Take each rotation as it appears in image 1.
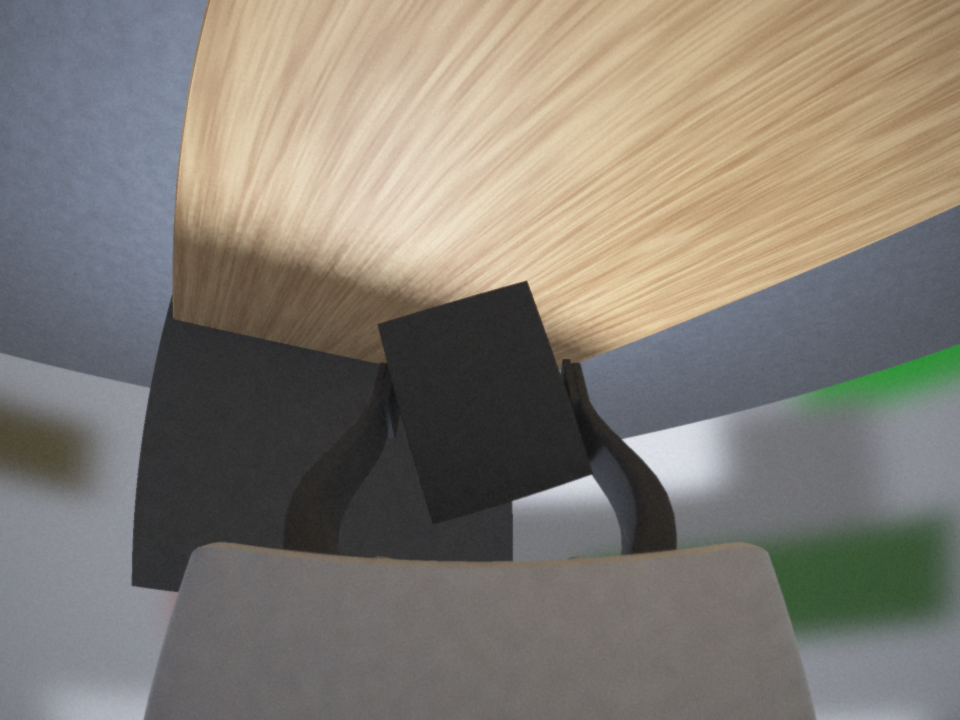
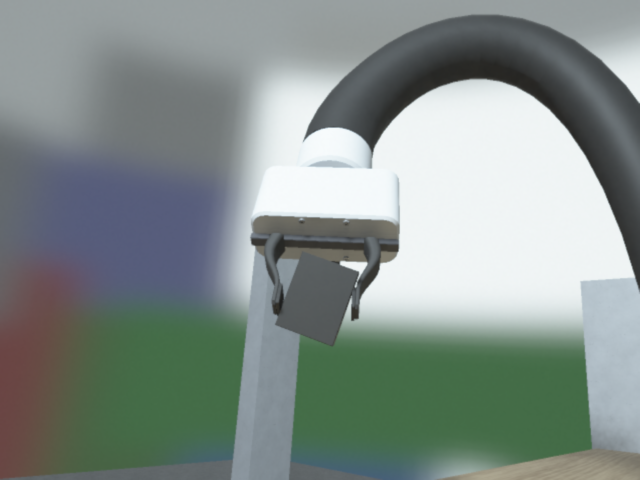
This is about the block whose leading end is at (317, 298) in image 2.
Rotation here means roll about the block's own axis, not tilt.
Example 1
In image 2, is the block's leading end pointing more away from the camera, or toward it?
toward

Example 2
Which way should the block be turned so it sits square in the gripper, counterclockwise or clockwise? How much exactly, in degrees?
clockwise, 17°
